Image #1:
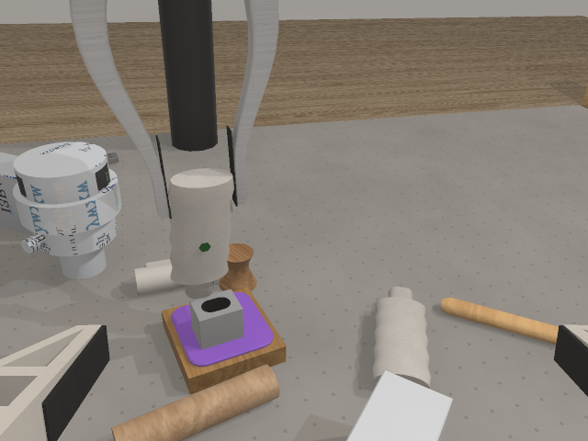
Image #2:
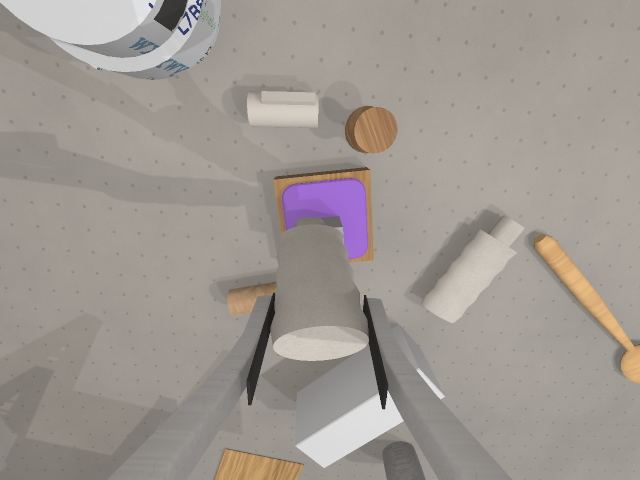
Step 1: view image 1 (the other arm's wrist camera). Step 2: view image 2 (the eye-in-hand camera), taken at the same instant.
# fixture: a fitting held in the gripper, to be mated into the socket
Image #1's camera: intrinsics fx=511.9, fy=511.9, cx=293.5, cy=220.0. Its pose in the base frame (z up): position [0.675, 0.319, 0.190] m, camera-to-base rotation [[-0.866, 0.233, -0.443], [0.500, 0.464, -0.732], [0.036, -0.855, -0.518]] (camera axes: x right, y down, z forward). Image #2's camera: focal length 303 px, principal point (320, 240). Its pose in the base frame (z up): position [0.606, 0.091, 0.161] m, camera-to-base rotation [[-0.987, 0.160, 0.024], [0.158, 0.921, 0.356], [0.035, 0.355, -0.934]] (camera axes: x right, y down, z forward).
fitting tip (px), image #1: (199, 291)
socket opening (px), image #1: (216, 304)
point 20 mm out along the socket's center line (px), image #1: (214, 270)
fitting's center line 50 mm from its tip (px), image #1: (201, 210)
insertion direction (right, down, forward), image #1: [-0.04, 0.85, 0.52]
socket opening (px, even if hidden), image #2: (321, 245)
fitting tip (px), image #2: (309, 225)
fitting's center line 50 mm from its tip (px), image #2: (317, 300)
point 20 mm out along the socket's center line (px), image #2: (323, 263)
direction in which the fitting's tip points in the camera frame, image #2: [-0.08, -0.50, 0.86]
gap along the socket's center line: 1.4 mm
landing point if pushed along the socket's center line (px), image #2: (309, 224)
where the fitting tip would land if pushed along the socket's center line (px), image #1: (199, 293)
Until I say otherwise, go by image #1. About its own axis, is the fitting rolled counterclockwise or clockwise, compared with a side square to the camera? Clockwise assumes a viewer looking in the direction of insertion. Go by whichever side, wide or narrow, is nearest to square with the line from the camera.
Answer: counterclockwise
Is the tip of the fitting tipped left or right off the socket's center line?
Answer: left
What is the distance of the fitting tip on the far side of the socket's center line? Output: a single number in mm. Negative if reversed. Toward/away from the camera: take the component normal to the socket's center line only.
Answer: 9.1
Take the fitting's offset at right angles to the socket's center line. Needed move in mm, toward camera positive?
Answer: 9.1 mm
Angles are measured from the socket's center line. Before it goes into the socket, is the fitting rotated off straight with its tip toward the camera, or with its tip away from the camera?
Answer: It's rotated with its tip away from the camera.
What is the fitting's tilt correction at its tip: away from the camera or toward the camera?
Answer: The tip needs 9° toward the camera.
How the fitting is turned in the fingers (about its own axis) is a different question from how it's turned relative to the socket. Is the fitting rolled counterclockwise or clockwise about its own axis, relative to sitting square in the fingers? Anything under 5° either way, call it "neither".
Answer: neither
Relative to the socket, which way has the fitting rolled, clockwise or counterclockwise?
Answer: clockwise
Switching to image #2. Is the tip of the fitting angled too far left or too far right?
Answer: Too far left
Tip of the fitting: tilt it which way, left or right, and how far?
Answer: 2° to the right
